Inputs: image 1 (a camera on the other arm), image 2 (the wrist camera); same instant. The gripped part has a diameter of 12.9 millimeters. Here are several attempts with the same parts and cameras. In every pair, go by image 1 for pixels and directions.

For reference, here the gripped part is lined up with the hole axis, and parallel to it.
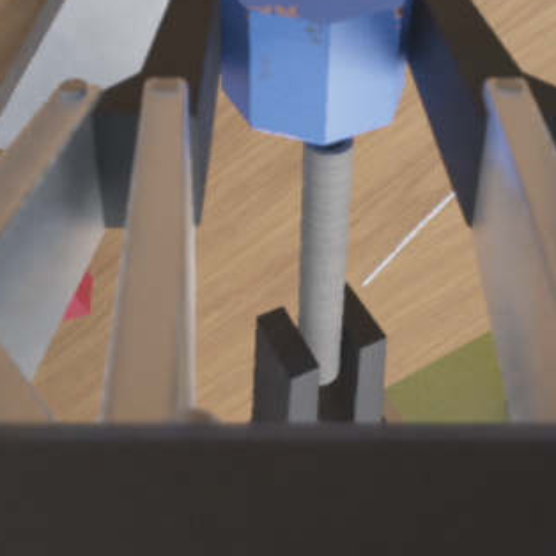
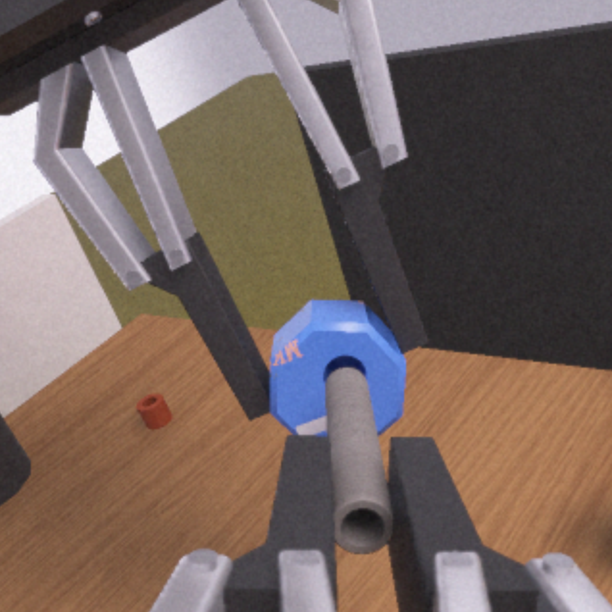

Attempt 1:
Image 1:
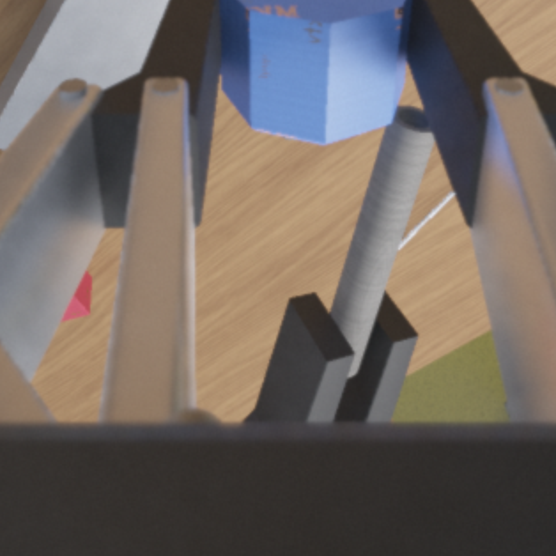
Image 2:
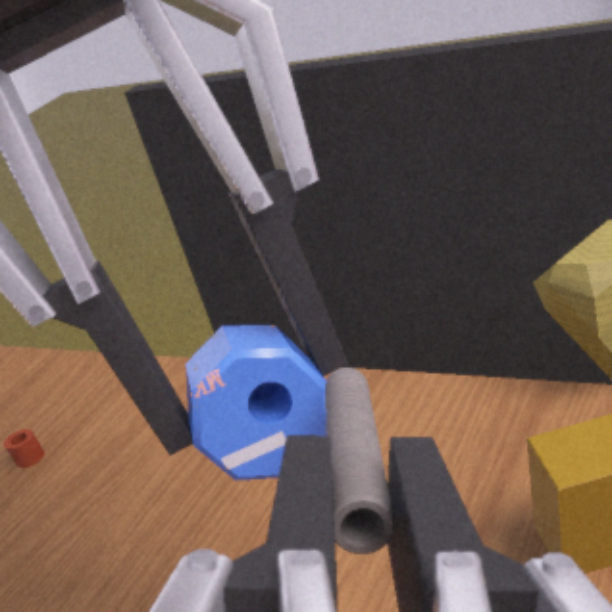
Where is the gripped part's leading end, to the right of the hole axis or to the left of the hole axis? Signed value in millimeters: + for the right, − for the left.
21.3
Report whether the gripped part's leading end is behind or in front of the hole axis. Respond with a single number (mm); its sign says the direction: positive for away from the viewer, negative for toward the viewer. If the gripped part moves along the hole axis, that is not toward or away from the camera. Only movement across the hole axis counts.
7.8
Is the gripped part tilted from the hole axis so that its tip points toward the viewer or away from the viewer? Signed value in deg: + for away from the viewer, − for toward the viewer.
6
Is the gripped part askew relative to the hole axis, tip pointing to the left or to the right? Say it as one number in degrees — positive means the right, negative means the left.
10
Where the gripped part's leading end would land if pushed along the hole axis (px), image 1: x=417, y=92
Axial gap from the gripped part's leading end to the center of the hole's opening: 7.9 mm
